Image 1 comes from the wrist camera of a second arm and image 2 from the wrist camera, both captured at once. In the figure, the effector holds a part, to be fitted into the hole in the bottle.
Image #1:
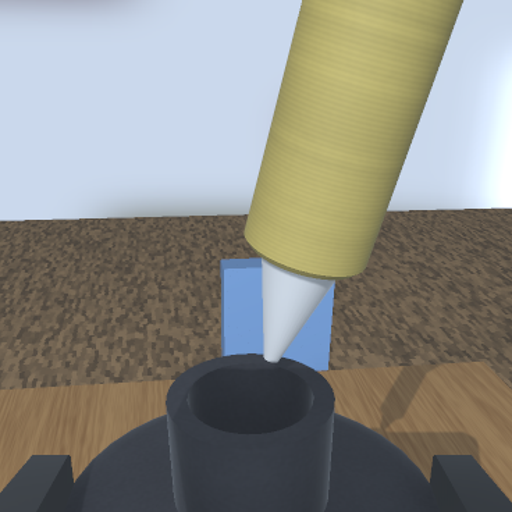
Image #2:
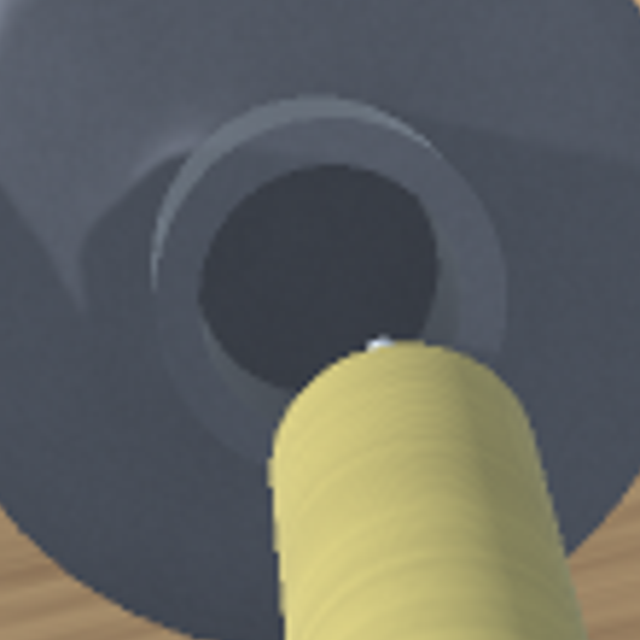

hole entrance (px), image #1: (250, 395)
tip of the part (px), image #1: (271, 358)
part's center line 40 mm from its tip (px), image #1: (359, 70)
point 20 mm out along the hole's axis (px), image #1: (249, 268)
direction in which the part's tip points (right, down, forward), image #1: [-0.24, 0.83, 0.50]
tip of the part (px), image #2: (383, 354)
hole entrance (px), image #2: (331, 302)
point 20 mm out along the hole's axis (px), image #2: (352, 348)
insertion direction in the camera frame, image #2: [-0.09, -0.35, 0.93]
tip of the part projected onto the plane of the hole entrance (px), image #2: (377, 344)
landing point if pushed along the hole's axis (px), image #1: (271, 384)

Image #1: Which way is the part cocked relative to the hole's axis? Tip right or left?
left

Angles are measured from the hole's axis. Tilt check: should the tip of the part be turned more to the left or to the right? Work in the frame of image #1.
right

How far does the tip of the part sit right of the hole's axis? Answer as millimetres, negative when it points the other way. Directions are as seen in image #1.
3.0

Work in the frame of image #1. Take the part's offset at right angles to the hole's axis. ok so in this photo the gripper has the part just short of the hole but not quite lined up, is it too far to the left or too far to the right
too far to the right

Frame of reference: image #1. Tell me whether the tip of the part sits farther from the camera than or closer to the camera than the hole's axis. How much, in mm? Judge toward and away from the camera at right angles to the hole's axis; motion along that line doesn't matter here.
farther, 3.1 mm

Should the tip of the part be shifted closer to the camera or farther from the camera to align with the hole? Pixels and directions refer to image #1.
closer

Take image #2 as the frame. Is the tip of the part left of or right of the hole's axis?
right

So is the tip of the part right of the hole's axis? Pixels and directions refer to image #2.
yes
